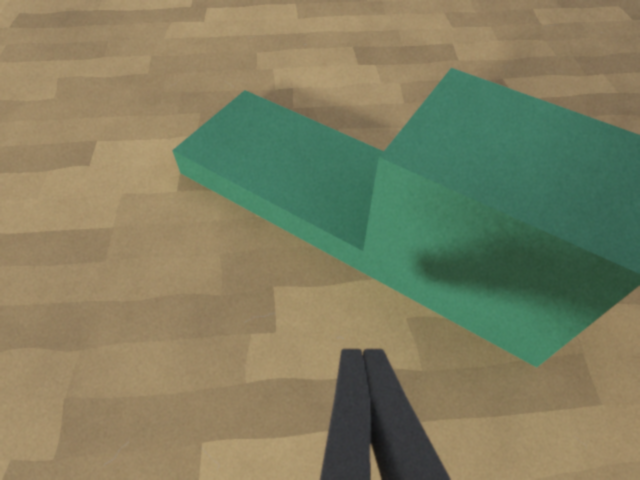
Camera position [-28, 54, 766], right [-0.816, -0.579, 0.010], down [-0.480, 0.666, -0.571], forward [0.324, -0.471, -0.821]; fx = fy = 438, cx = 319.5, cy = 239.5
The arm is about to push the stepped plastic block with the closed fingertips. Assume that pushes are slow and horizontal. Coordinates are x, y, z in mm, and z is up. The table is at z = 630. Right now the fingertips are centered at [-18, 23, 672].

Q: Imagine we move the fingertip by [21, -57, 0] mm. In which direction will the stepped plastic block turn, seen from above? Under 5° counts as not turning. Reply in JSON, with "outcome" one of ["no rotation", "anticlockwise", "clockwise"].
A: {"outcome": "clockwise"}
